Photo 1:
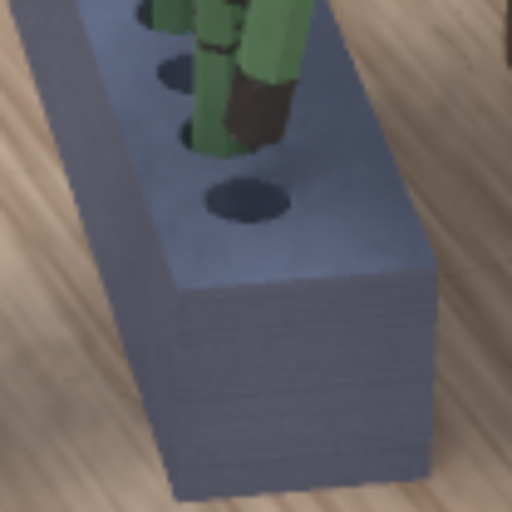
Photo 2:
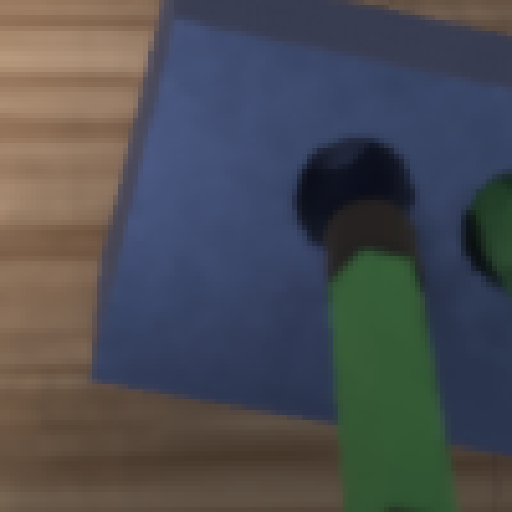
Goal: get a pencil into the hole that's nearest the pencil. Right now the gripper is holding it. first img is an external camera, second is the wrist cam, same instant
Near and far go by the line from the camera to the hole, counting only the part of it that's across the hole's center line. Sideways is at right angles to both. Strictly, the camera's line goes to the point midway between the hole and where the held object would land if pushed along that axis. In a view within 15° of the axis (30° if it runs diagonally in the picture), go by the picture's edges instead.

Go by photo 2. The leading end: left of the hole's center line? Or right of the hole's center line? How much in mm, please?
0 mm
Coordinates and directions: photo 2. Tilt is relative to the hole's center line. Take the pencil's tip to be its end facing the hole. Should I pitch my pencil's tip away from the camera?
Yes.
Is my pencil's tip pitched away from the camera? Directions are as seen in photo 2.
No.
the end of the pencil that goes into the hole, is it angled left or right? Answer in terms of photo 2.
right
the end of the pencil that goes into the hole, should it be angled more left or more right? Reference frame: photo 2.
left
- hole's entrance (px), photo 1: x=246, y=198
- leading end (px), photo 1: x=251, y=135
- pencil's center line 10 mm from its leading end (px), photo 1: x=270, y=56
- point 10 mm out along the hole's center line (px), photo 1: x=248, y=118
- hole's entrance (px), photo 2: x=355, y=199
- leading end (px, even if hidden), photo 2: x=369, y=235
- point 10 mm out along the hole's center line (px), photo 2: x=370, y=237
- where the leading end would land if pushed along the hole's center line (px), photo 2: x=358, y=206
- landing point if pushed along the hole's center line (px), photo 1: x=250, y=196
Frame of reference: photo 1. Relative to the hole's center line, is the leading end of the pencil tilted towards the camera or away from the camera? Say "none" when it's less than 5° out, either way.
none
